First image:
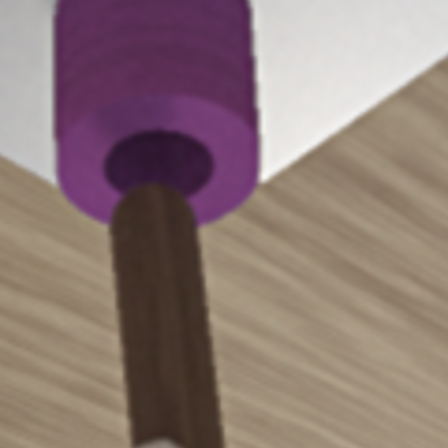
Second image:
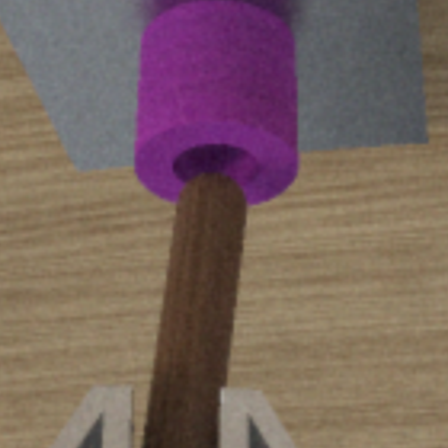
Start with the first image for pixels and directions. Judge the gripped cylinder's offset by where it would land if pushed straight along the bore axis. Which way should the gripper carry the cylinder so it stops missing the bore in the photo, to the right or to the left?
It should carry it to the right.
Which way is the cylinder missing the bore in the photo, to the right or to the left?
It's missing it to the left.
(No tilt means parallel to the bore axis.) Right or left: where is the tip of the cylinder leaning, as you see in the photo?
left
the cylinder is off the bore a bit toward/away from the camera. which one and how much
away, 0.6 mm
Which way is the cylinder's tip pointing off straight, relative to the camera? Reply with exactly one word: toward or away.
toward
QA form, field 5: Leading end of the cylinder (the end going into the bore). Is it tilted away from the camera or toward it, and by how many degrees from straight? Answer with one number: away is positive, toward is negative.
-4°
